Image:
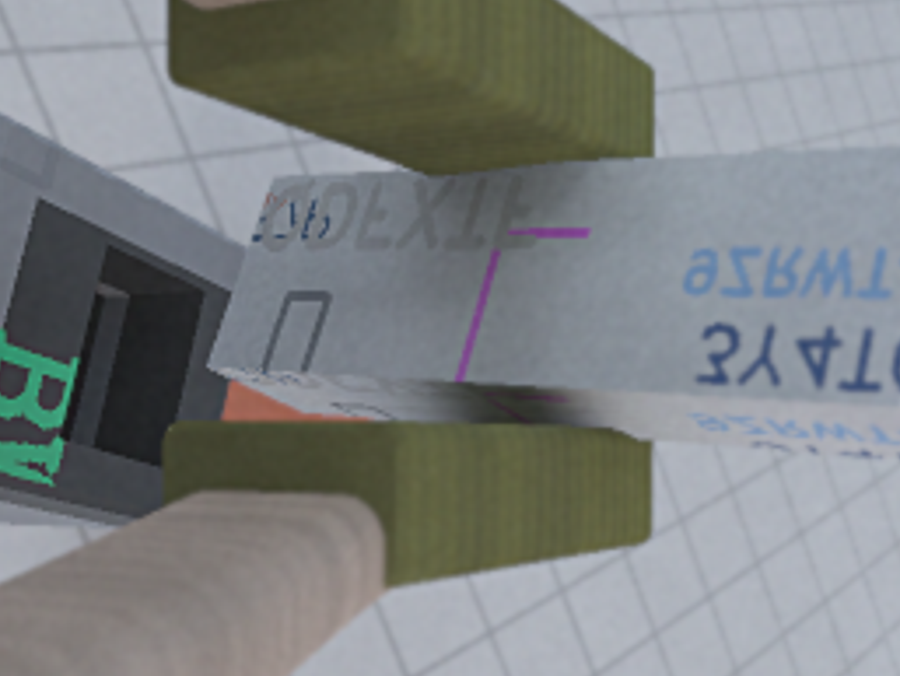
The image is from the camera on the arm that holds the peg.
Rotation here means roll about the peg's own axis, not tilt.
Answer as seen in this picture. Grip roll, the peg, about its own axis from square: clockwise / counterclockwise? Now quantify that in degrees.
Clockwise, 19 degrees
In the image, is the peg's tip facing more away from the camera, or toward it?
Away
